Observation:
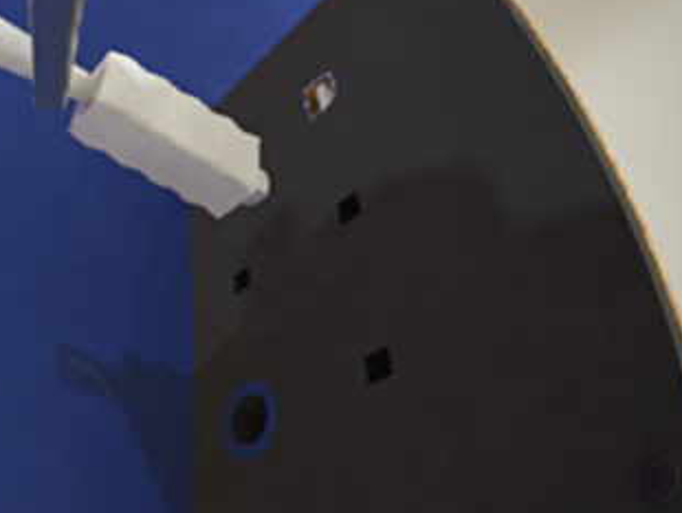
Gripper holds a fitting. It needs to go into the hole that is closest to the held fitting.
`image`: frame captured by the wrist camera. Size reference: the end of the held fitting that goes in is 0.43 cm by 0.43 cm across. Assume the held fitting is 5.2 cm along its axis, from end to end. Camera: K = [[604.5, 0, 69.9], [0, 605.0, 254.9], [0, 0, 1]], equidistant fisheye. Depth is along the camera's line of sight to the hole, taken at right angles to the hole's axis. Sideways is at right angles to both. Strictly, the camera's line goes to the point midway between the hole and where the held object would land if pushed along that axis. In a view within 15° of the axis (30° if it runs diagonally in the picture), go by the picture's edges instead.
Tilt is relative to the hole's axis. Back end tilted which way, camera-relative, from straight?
Away from the camera.
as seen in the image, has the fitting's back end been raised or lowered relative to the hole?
it's been raised.
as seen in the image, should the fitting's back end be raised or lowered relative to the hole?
it should be lowered.
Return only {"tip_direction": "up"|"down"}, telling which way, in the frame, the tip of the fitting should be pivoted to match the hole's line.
{"tip_direction": "up"}
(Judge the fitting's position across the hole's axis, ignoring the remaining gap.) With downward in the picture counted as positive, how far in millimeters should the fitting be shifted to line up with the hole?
-4.6 mm
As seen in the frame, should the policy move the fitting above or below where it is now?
Above
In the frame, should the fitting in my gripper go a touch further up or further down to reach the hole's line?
up
